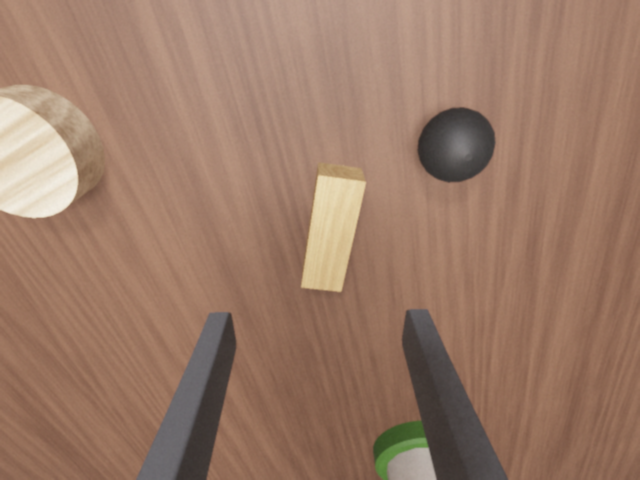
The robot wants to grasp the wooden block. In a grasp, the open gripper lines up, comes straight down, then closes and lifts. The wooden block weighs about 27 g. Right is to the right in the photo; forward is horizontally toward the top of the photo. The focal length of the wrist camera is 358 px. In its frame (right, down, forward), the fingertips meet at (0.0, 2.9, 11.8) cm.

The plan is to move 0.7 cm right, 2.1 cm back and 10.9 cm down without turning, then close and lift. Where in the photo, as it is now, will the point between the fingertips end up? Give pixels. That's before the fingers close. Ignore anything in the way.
(328, 225)

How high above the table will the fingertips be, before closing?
1.1 cm

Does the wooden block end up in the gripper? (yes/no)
yes
